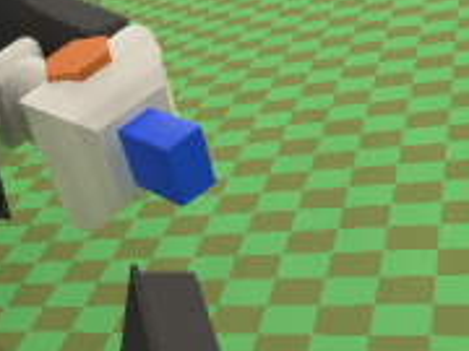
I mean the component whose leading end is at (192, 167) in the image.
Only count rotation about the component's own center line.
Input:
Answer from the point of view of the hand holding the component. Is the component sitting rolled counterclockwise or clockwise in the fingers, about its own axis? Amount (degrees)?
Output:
10 deg clockwise
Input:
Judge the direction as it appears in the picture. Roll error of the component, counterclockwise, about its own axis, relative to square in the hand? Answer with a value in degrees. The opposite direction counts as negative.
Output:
+10
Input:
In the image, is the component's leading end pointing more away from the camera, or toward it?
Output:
toward
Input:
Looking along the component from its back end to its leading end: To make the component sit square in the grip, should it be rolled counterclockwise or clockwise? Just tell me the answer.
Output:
counterclockwise
